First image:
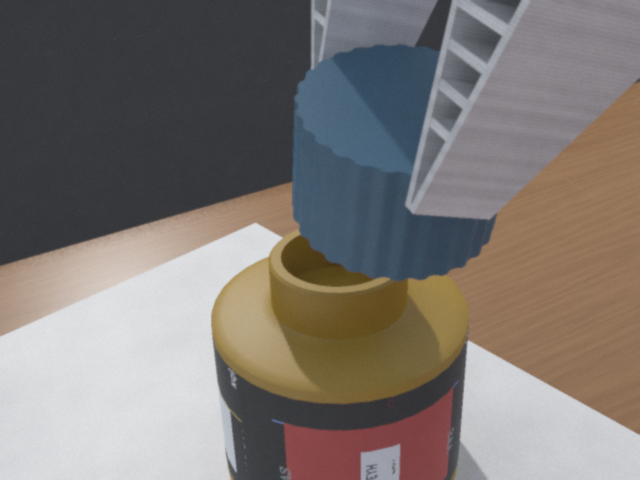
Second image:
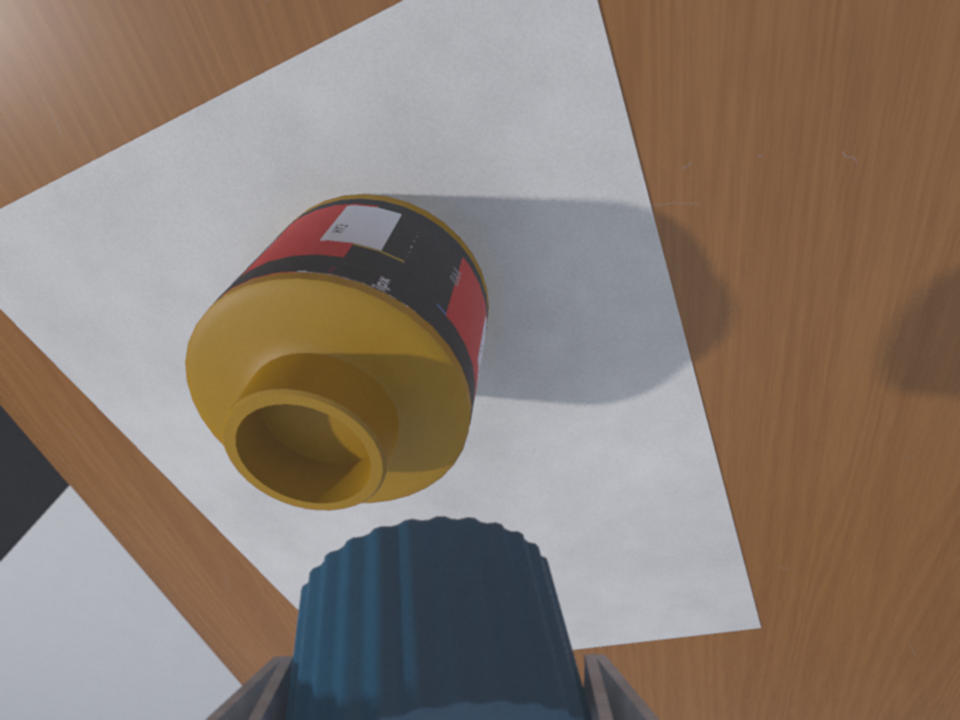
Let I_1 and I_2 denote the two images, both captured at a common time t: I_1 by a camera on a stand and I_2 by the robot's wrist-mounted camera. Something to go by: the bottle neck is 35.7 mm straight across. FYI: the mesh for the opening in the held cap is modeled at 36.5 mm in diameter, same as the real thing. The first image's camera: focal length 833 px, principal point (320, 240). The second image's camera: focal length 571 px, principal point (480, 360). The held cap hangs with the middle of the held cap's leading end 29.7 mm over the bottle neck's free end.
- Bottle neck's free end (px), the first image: (338, 254)
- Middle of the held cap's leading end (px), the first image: (392, 207)
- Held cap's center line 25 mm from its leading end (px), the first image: (406, 105)
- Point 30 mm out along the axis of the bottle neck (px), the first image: (336, 146)
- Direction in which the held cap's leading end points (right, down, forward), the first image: [-0.04, 0.72, 0.69]
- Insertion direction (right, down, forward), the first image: [0.03, 0.86, 0.51]
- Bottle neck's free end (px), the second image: (303, 457)
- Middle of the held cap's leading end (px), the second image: (429, 597)
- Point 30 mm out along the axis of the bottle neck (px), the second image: (241, 583)
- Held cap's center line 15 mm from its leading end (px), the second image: (436, 692)
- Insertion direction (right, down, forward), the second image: [0.10, -0.58, 0.81]
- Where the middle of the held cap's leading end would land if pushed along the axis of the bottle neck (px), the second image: (453, 467)
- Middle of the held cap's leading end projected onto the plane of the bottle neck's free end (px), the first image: (390, 325)
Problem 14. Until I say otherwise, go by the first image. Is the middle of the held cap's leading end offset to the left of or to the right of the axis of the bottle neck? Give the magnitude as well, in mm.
Right, 12.4 mm
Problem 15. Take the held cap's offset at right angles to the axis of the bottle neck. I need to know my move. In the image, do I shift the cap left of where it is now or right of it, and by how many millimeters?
Left of it, 12.4 mm
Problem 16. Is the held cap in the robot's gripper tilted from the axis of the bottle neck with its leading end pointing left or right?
Left
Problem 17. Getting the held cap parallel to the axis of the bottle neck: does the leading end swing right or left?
Right
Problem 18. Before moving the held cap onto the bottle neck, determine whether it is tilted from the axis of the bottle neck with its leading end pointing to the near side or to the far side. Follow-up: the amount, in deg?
Far side, 13.3 deg
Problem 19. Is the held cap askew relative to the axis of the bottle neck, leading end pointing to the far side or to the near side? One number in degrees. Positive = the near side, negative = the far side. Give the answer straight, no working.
-13.3
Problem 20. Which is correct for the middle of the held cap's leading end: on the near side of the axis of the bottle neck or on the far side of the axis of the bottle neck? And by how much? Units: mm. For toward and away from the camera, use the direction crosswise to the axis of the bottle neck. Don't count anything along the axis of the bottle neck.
Near side, 29.8 mm
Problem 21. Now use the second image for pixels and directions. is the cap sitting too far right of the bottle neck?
yes
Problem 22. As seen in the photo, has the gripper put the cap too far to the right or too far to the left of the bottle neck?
It has put it too far to the right.
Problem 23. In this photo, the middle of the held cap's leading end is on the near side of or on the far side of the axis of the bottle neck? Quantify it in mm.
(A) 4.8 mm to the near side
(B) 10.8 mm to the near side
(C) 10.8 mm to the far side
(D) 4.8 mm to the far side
B
